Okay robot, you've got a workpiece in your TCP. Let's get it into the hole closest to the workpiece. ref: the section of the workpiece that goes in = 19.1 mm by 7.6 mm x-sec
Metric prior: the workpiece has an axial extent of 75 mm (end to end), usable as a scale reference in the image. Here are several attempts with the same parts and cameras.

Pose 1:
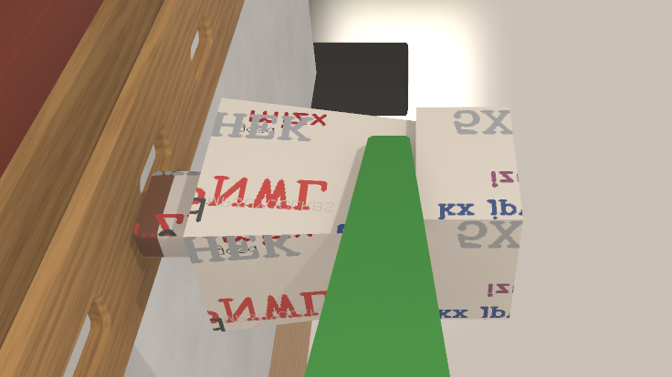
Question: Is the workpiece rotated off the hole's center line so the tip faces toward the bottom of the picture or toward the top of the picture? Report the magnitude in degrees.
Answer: 0.0°
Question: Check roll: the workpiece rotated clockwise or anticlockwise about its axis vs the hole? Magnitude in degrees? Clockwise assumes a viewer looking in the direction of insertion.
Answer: 2.7° anticlockwise
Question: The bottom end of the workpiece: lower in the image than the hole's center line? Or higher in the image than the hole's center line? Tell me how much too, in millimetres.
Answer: 9.6 mm lower
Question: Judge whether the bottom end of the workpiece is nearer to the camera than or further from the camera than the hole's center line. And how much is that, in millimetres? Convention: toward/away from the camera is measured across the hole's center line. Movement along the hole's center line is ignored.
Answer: 9.9 mm nearer
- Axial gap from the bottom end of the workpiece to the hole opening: 1.4 mm

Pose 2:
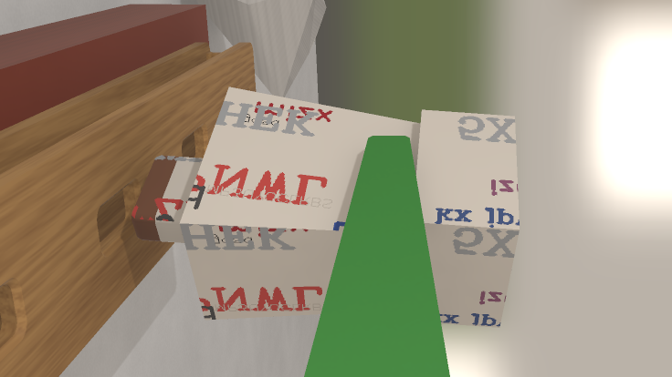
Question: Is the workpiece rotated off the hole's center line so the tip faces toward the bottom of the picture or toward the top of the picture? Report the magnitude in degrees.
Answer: 3.4° up
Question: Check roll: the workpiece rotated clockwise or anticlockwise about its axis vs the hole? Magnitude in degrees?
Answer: 26.9° anticlockwise
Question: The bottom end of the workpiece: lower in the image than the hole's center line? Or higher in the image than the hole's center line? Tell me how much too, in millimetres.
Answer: 4.1 mm higher
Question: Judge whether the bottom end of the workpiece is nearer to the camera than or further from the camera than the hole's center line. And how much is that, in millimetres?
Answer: 6.5 mm further
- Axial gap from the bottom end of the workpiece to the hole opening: 2.8 mm
